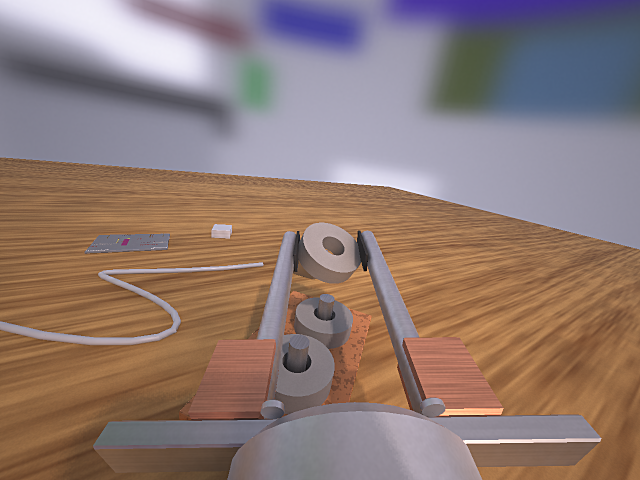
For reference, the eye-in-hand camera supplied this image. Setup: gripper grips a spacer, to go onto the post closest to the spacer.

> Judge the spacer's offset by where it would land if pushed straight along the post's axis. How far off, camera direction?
3.5 mm too far from the camera.
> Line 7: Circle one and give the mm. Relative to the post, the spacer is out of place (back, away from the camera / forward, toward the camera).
Back, away from the camera, 3.5 mm
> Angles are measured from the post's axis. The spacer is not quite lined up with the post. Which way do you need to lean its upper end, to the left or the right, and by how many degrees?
To the left, 18°
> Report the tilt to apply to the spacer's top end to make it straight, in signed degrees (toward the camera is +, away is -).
-23°
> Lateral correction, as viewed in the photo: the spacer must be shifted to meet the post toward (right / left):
Right
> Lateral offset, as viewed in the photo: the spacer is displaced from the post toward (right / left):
Left
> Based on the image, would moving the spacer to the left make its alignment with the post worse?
Yes
